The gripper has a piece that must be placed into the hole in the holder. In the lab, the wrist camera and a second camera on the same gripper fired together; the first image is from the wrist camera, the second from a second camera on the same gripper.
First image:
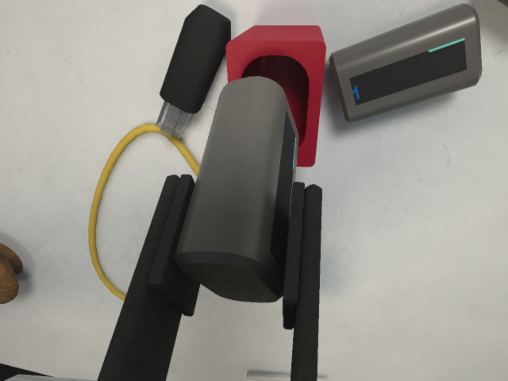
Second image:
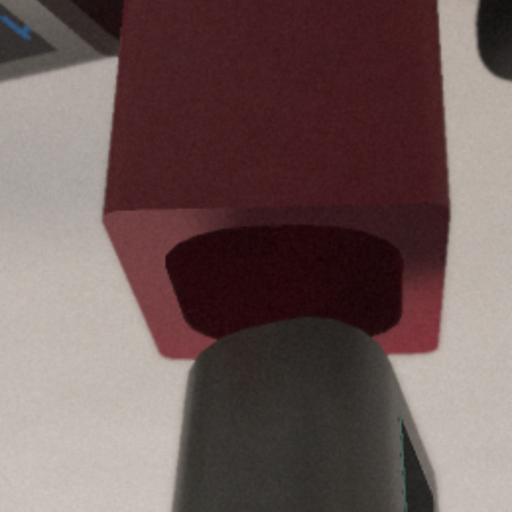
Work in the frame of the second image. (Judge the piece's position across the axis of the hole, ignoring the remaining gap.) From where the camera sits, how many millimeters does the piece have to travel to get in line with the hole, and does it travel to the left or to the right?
2.3 mm, to the left
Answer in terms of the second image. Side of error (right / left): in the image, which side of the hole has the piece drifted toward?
Right
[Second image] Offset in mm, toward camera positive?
-1.6 mm
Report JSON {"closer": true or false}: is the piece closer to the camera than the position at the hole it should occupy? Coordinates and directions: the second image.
{"closer": false}
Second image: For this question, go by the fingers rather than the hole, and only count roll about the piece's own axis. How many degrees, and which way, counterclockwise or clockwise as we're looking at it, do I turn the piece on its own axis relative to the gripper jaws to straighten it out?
15.0 degrees clockwise
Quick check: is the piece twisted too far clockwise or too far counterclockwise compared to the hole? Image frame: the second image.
counterclockwise
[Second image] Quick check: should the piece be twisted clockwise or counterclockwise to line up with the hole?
clockwise
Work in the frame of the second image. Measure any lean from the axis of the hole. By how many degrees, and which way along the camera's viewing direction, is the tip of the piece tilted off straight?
25.6° away from the camera
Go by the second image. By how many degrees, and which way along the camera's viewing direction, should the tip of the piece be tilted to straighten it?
25.6° toward the camera
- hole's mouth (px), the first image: [273, 109]
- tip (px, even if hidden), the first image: [262, 115]
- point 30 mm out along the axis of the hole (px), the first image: [261, 151]
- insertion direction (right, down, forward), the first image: [0.15, -0.53, 0.84]
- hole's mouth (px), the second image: [289, 291]
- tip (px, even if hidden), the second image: [315, 425]
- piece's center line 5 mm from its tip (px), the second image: [314, 477]
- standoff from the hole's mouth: 10.8 mm
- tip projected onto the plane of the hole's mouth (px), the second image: [315, 297]
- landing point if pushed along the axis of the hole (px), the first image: [266, 103]
